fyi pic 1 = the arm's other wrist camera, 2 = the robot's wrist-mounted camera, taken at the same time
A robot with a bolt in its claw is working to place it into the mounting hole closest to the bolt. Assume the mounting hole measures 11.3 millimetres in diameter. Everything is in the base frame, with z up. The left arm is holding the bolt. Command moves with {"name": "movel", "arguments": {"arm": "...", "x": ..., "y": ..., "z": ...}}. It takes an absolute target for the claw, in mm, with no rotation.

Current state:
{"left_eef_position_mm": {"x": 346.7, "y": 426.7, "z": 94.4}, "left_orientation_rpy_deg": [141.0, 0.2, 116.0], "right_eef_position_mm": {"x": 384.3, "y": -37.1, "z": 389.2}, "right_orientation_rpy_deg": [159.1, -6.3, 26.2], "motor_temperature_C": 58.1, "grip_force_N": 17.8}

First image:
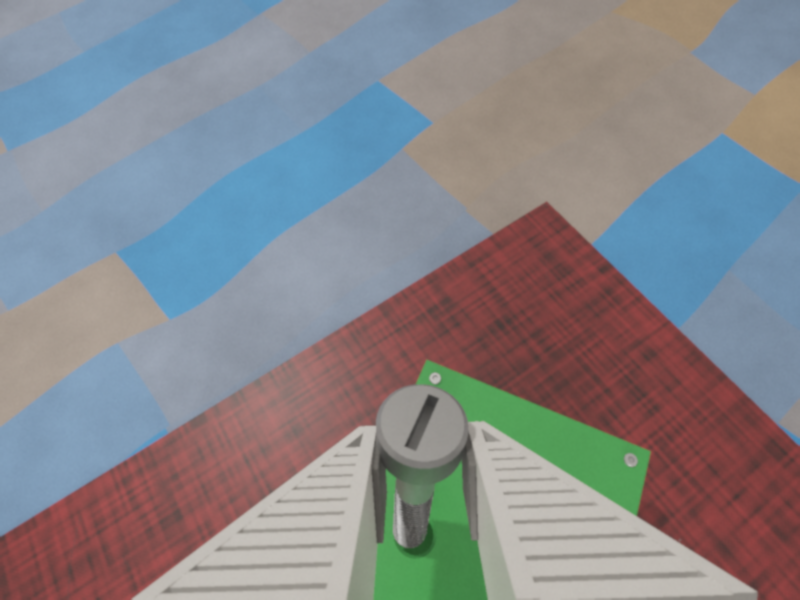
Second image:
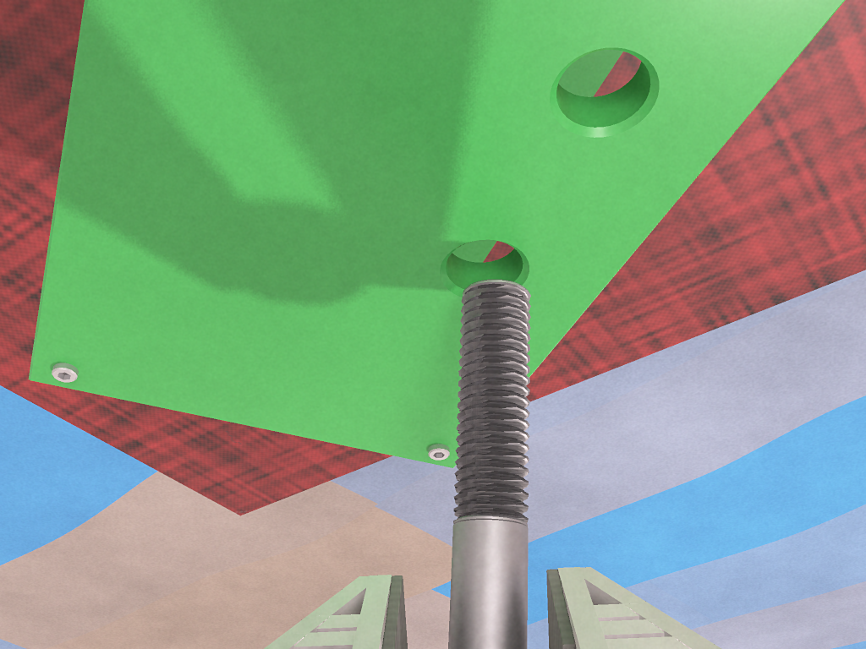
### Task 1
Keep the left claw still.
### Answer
{"name": "movel", "arguments": {"arm": "left", "x": 346.7, "y": 426.7, "z": 94.4}}
